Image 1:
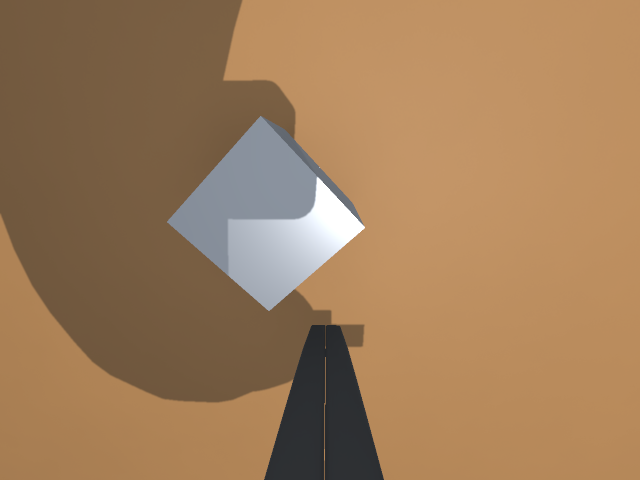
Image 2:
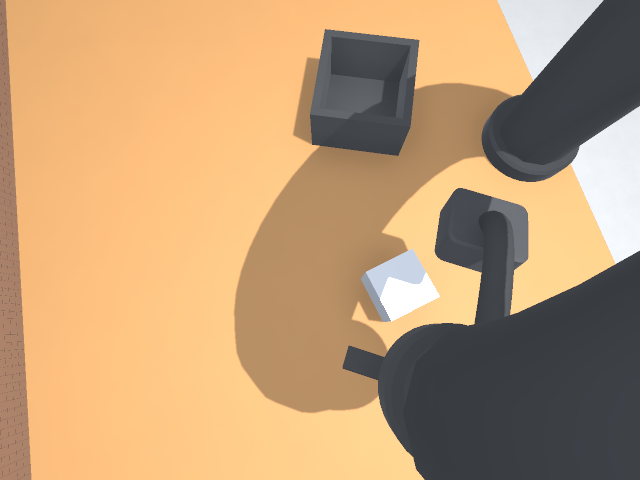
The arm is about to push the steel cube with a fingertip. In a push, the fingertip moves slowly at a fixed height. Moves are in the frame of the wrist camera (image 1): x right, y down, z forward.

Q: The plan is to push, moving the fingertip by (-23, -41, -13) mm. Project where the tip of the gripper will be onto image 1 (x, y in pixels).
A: (276, 252)

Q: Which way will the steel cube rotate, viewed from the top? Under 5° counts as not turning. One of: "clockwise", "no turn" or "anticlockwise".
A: clockwise
